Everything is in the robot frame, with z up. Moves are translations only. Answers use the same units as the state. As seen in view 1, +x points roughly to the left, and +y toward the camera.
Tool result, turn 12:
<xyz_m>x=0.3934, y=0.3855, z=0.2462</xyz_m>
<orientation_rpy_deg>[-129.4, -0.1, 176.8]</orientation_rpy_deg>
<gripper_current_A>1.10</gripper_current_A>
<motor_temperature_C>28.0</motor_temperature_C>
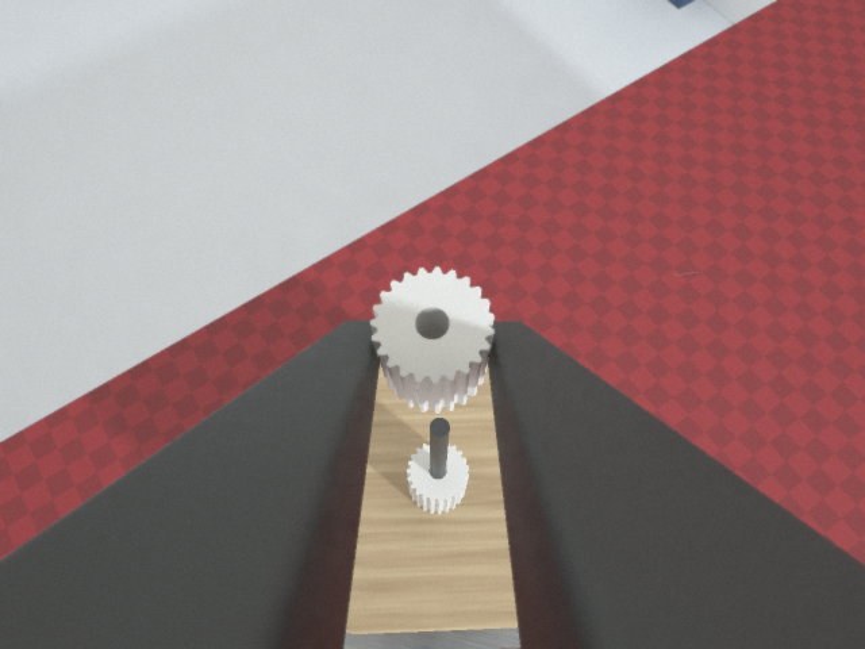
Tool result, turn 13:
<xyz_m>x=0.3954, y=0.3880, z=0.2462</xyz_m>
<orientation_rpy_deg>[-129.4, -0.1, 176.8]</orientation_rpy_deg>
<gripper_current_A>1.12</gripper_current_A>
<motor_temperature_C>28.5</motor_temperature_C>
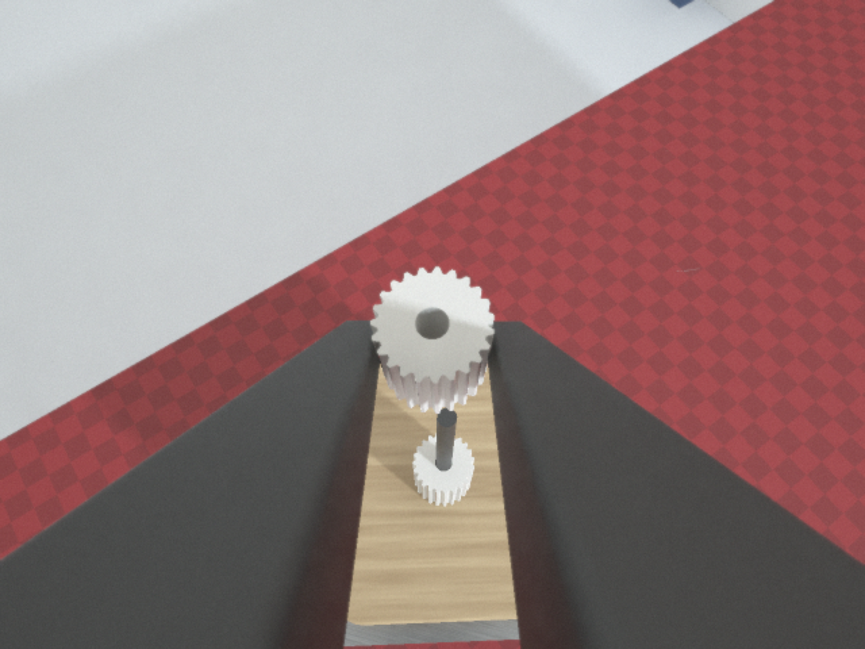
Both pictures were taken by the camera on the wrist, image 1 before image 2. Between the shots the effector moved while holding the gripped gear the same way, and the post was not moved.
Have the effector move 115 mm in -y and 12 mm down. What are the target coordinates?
x=0.3954, y=0.2730, z=0.2342
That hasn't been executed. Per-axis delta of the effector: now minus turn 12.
x=0.0020, y=0.0025, z=0.0000
